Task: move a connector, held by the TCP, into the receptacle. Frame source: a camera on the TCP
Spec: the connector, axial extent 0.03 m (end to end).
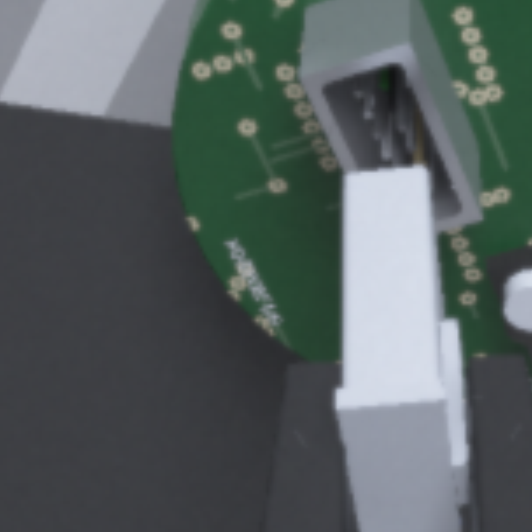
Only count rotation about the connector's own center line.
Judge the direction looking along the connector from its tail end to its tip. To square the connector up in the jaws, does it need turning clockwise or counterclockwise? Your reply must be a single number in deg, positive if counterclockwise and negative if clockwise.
-4

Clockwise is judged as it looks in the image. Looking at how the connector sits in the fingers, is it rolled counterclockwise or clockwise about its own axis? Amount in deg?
4° counterclockwise

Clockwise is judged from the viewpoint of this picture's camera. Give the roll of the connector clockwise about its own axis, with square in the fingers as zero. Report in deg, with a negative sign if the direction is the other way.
-4

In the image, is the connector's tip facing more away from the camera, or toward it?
Away
